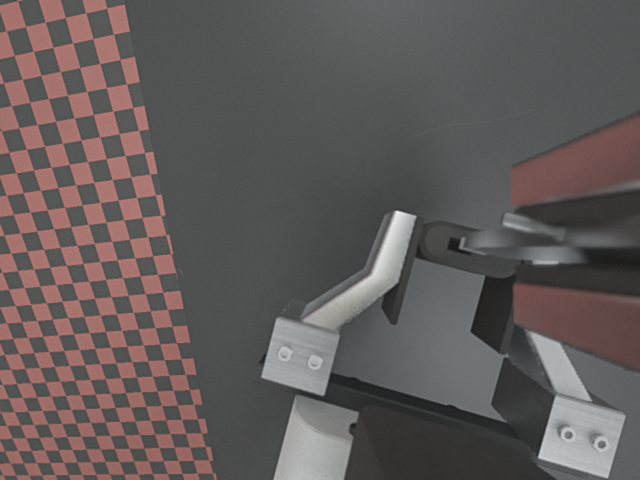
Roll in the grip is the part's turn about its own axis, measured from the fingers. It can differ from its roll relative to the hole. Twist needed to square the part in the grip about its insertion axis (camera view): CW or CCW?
CCW
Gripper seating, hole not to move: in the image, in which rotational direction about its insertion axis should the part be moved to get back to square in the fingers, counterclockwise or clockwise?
Counterclockwise
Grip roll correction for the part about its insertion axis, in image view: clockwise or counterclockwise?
counterclockwise
